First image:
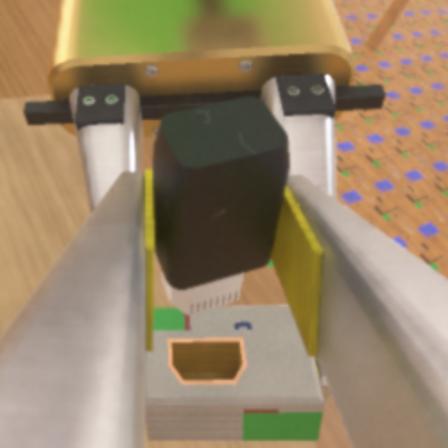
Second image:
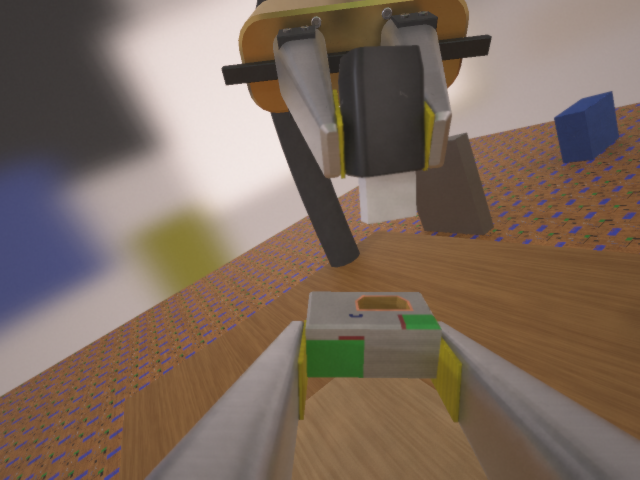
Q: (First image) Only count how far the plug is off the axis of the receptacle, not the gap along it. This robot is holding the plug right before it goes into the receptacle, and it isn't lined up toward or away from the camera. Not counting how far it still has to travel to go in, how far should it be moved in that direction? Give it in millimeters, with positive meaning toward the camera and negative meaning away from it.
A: -1 mm
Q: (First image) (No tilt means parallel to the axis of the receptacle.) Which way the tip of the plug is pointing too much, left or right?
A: It points too much to the left.
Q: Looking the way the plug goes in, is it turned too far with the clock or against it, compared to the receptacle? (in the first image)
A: Against it
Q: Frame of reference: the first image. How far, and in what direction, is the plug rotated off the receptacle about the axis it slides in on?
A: 19 degrees counterclockwise
